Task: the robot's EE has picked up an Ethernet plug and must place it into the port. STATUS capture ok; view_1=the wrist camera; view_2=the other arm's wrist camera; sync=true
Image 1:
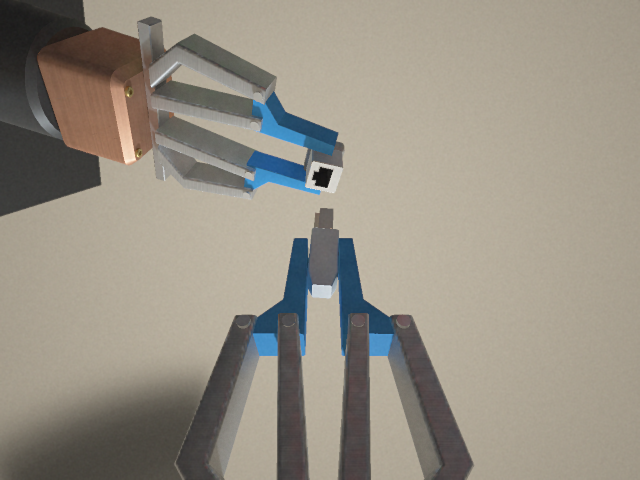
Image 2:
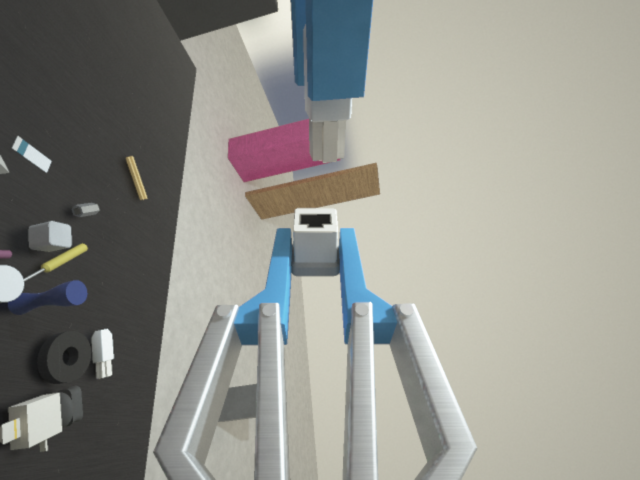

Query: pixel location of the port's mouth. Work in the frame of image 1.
(323,177)
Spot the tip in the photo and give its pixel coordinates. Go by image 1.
(326,216)
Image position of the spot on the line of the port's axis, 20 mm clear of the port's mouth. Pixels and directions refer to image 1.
(323,201)
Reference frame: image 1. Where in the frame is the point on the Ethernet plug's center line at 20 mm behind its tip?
(324,246)
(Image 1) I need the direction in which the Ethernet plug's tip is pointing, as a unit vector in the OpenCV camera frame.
[0.05, -0.71, 0.70]
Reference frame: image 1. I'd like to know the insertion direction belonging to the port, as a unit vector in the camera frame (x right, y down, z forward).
[0.01, -0.72, 0.70]
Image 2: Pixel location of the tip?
(326,155)
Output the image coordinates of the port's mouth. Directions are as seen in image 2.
(315,219)
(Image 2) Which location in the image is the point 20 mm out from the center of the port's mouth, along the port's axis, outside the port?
(315,174)
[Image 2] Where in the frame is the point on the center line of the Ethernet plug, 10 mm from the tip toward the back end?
(327,129)
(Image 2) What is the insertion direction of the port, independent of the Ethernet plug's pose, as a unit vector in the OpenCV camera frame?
[-0.01, 0.80, 0.60]
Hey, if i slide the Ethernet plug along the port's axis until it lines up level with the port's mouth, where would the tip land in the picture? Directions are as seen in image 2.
(325,216)
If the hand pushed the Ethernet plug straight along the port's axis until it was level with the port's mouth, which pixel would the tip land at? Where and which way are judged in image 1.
(325,184)
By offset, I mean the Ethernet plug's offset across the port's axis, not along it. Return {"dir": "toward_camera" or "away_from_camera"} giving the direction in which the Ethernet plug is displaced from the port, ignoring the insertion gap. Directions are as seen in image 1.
{"dir": "away_from_camera"}
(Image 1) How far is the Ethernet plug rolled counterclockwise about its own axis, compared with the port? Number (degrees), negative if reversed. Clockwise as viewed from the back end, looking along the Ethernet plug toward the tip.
11.5
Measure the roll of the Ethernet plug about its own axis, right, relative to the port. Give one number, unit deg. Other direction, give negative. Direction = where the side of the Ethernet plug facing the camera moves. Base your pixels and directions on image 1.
-11.5
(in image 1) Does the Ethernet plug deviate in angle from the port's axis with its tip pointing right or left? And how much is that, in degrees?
right, 2.7°
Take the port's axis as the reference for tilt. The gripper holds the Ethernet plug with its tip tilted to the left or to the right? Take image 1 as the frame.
The tip is tilted to the right.
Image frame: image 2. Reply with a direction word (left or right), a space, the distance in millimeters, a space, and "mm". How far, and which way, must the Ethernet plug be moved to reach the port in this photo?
left 4.1 mm
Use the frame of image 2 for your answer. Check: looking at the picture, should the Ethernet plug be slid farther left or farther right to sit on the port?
Farther left
